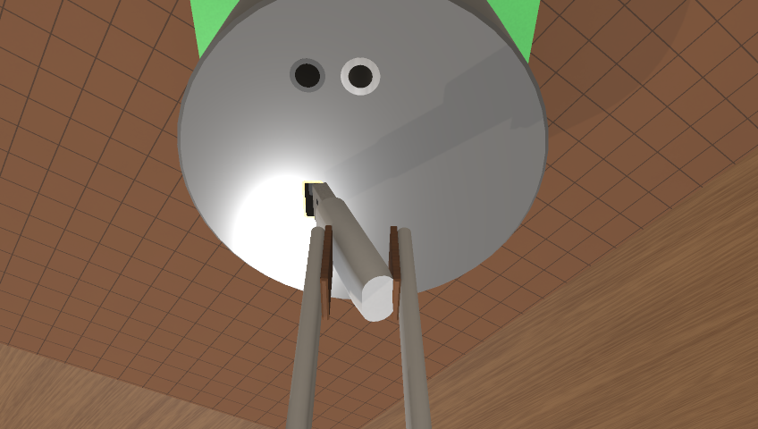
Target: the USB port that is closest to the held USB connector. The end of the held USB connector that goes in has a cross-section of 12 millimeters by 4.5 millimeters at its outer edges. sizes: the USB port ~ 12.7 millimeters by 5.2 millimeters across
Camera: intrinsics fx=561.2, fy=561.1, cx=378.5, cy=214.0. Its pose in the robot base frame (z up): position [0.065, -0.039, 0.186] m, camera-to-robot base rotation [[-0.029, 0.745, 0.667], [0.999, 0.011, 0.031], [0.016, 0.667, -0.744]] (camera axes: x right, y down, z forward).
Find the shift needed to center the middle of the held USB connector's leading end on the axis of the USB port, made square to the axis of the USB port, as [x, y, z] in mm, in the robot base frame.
[1.8, -2.3, 0.2]
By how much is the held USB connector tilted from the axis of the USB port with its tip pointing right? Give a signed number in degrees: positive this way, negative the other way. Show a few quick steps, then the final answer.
Tip at (320, 200)
50 mm back along its center line: (376, 294)
If it were straight, that would be at (305, 321)
The difference has a component of 65.5 px right
At about 4.29 px/mm, that's 65.5 / 4.29 = 15.3 mm
Its tail end leans asin(15.3 / 50) = 18° that way, so its tip points left
So: -18
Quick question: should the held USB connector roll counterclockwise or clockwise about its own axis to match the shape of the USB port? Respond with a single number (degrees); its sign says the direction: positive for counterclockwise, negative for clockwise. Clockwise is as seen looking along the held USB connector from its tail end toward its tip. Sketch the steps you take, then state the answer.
Across its tip, its midline runs from (312, 201) to (327, 199)
Matched to the USB port, that would run from (312, 201) to (327, 199)
So it's rolled about 0°
So: 0
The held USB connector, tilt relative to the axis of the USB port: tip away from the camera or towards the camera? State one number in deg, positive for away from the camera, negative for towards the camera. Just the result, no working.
10
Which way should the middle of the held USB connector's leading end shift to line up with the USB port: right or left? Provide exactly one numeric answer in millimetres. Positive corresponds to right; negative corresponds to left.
-2.0
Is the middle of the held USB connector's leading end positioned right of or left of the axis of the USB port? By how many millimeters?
2.0 mm right
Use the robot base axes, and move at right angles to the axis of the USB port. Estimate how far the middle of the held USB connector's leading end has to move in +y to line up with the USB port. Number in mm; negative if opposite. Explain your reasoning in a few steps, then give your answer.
Move right ≈ -2.0 mm, along [0.14, 0.99, 0.01]
Move away from the camera ≈ 2.1 mm, along [0.98, -0.14, 0.10]
y: -2.0 × 0.99 + 2.1 × -0.14 = -2.3 mm
So: -2.3
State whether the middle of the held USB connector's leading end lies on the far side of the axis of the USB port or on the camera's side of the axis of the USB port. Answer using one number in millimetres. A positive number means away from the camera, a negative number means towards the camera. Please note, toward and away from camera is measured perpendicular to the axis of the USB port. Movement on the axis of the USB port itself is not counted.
-2.1
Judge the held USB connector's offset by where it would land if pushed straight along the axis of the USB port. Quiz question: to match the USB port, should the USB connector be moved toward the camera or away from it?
Away from it
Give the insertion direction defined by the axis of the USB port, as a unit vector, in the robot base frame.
[0.10, 0.00, -0.99]
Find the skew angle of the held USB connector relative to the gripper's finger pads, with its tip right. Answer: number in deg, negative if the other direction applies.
-19
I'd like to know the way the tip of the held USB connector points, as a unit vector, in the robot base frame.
[0.22, -0.32, -0.92]
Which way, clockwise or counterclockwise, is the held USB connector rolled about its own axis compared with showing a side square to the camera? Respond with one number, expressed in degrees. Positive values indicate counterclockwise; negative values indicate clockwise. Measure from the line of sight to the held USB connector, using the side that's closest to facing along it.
-24
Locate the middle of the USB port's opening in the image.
(313, 199)
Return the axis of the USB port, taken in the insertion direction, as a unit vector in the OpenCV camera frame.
[-0.02, -0.59, 0.81]
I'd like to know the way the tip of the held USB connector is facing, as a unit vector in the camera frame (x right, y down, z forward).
[-0.35, -0.46, 0.82]
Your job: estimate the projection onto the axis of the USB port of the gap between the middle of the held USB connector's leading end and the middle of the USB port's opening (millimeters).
3.0
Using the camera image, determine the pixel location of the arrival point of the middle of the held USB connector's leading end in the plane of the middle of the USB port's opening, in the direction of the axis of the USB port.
(320, 195)
